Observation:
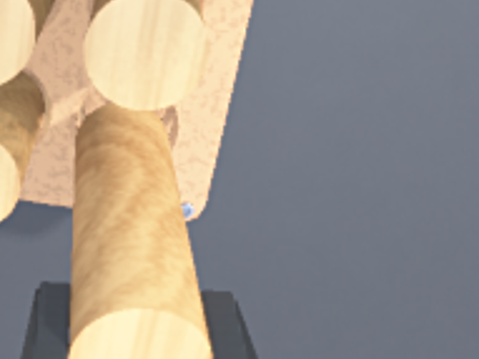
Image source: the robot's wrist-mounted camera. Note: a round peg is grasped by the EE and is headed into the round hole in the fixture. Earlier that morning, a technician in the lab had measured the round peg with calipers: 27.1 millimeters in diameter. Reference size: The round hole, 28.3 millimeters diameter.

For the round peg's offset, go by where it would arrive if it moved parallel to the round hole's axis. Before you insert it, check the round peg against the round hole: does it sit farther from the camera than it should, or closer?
Farther
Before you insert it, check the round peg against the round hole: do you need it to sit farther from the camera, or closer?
Closer
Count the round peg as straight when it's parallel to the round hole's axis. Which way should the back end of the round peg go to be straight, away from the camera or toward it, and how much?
Toward the camera, 4 degrees.
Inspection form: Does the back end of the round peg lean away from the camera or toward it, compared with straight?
The back end leans 4° away from the camera.
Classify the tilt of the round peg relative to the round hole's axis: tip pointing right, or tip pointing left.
Left
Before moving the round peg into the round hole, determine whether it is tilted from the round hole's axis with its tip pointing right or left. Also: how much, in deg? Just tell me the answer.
Left, 4 degrees
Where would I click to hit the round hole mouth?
(123, 127)
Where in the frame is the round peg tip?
(121, 143)
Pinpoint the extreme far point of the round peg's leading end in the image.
(118, 183)
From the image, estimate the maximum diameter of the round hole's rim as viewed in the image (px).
96 px
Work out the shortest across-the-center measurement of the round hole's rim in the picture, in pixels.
88 px
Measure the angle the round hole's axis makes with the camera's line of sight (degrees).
22 degrees
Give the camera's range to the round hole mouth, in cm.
22.7 cm
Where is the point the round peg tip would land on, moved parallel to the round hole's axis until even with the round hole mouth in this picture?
(121, 135)
